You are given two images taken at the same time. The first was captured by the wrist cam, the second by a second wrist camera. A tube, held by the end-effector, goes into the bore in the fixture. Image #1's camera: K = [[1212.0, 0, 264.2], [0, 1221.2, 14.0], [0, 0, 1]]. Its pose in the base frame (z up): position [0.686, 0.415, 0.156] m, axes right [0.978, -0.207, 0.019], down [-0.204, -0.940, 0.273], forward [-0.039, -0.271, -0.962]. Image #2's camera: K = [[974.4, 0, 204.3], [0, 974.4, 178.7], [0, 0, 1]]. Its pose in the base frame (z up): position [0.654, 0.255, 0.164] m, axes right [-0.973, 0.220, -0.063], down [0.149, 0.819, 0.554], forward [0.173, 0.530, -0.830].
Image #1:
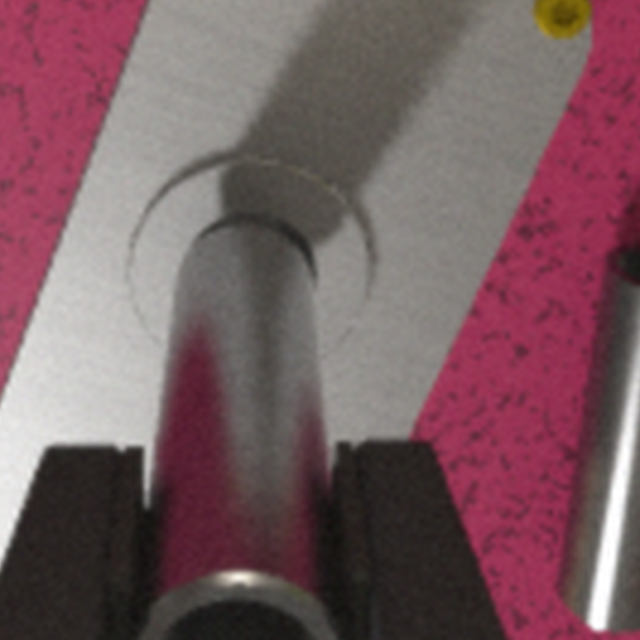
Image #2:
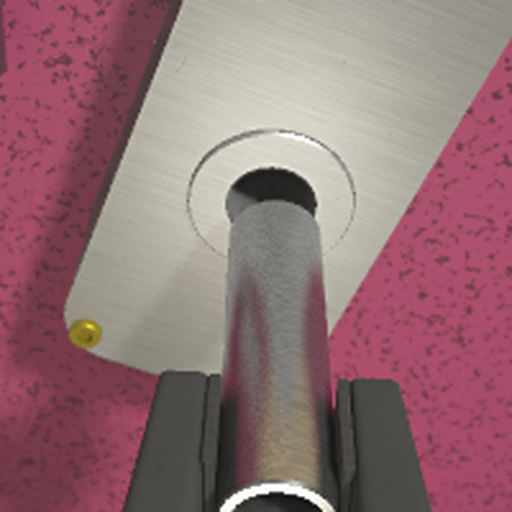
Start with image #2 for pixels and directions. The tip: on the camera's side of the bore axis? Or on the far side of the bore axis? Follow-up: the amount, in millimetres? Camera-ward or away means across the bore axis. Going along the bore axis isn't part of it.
Far side, 2 mm

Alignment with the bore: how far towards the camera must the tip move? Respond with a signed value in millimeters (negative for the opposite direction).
2

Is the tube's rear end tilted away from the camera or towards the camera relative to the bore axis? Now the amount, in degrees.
Away, 1.3°

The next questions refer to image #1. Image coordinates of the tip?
(243, 288)

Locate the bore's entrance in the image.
(250, 274)

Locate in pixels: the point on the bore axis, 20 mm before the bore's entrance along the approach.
(251, 369)

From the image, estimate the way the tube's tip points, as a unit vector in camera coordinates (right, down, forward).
[-0.01, -0.25, 0.97]

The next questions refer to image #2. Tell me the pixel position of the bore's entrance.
(270, 205)

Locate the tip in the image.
(275, 237)

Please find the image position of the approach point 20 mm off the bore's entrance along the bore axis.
(270, 280)

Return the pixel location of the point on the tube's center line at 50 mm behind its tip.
(277, 489)

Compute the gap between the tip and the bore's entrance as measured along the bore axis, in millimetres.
7 mm

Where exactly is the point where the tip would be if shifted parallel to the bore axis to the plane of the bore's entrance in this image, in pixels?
(275, 214)

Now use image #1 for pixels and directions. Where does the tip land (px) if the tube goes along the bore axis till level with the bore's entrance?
(243, 260)

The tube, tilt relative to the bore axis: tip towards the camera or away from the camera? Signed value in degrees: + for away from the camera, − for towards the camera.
1.3
